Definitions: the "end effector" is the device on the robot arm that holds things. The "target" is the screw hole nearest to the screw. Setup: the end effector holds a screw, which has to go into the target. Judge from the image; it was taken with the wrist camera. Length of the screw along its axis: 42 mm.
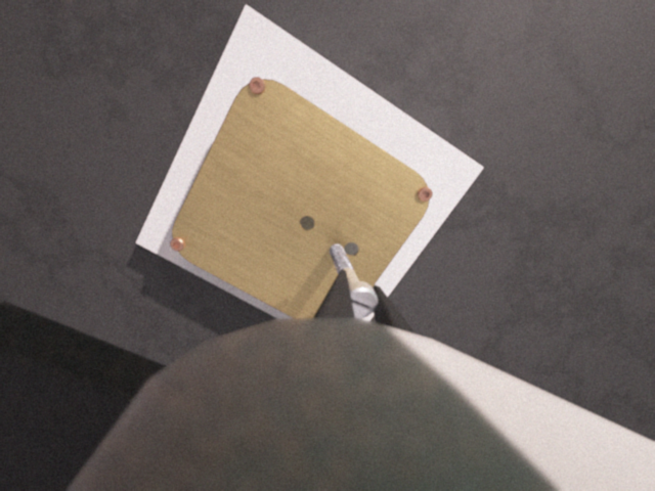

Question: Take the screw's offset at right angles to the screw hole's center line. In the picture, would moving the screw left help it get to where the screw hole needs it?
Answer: No
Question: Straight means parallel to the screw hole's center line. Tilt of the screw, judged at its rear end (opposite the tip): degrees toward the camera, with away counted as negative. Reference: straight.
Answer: -7°
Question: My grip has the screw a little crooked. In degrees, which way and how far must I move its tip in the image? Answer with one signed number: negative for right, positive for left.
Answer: -9°
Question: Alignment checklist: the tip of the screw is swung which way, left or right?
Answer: left
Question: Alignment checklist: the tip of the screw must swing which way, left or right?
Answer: right
